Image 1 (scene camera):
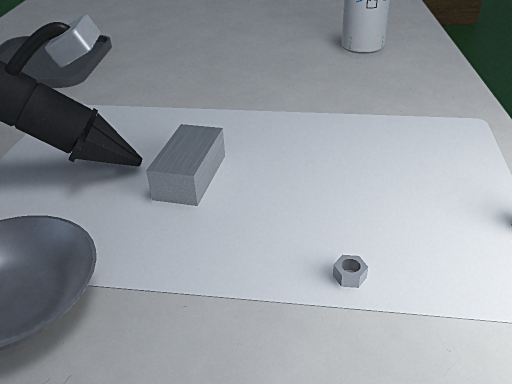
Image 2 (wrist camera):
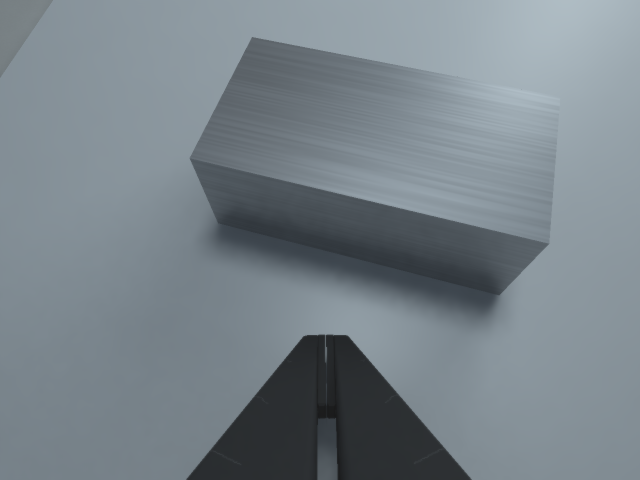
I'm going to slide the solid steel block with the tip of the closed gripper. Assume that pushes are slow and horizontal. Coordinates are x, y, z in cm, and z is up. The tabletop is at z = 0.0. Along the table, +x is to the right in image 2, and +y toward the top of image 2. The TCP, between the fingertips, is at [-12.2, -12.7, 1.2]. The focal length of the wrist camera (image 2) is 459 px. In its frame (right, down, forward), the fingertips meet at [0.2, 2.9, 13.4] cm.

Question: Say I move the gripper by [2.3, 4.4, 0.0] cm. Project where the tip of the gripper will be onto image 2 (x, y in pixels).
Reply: [393, 209]

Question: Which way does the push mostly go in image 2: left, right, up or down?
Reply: up

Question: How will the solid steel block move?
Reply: It slides, and turns counterclockwise by about 15° (seen from above).
